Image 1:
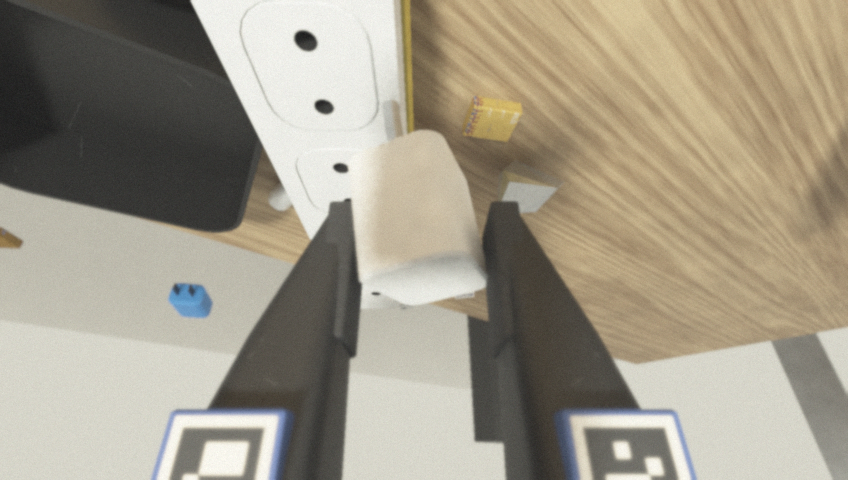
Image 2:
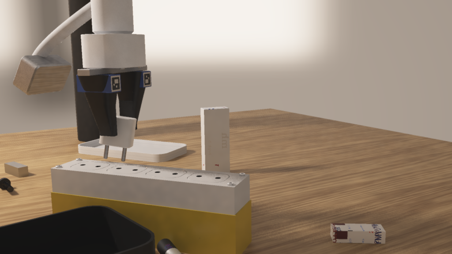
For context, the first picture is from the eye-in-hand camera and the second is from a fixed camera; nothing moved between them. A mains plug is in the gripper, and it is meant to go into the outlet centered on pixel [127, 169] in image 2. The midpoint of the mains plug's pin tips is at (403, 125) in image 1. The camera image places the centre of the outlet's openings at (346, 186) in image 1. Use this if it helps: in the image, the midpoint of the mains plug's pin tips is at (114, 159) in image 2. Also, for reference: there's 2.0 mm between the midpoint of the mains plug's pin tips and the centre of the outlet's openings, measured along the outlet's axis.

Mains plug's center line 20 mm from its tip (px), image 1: (414, 186)
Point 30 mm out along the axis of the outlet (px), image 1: (336, 263)
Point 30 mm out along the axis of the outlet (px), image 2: (125, 139)
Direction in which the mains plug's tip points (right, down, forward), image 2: [-0.15, 0.99, 0.07]
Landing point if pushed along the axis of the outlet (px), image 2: (114, 161)
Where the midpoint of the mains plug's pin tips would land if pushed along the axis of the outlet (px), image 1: (403, 120)

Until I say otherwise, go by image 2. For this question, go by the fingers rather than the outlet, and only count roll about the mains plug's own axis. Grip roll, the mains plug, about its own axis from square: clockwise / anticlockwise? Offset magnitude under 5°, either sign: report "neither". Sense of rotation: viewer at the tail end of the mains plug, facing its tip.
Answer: Anticlockwise

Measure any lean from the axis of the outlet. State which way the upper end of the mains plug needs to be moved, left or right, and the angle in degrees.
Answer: Left, 11 degrees

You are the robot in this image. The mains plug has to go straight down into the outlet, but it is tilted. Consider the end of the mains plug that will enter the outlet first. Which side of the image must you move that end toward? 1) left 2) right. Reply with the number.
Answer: 2

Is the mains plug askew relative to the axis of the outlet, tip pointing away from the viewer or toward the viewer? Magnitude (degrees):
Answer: 4° toward

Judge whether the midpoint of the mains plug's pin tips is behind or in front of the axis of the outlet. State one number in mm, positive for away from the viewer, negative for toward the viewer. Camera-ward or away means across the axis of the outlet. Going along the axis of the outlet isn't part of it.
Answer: +35

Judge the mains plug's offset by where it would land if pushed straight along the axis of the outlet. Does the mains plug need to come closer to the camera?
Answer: Yes.

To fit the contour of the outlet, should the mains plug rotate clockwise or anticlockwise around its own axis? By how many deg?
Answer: 20° clockwise

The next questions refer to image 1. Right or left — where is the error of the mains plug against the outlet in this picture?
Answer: Right

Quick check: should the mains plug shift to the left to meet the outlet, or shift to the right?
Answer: It should shift to the left.

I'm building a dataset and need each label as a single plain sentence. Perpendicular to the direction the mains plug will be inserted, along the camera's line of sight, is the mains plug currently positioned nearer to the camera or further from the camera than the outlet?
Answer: It is positioned nearer to the camera.
